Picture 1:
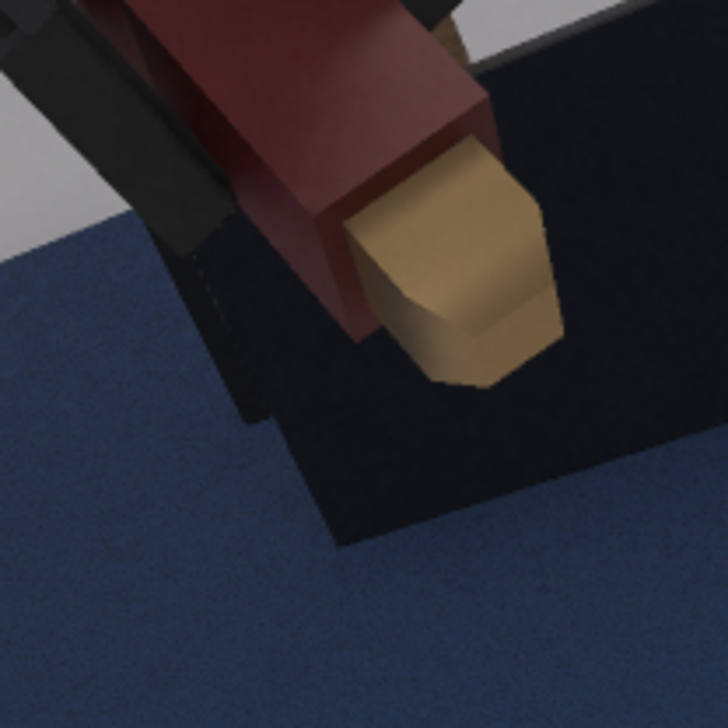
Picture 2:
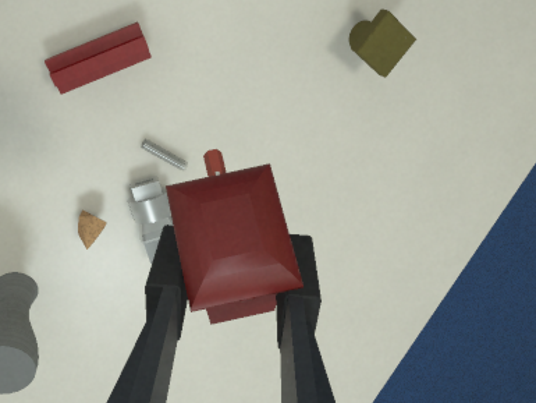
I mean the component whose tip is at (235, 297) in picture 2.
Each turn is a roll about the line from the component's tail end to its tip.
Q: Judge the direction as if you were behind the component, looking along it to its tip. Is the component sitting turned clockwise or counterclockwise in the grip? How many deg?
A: 17° counterclockwise
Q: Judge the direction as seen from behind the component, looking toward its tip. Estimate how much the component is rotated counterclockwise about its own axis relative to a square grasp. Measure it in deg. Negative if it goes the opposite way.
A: 17
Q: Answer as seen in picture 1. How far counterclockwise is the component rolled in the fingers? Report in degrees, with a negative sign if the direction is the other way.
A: -17
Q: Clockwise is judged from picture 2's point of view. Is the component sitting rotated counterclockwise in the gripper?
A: yes
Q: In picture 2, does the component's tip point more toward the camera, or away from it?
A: away
